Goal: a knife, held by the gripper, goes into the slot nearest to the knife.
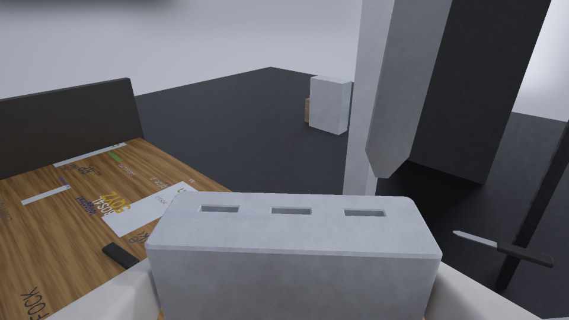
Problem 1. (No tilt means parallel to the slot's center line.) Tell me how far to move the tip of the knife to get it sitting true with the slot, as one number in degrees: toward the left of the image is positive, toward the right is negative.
-3.3°
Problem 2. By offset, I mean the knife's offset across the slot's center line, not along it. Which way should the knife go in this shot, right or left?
It should go left.
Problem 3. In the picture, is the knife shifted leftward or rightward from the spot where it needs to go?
It's shifted rightward.
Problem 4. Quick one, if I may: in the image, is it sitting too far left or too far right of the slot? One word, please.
right
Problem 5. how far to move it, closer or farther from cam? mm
farther, 4.6 mm
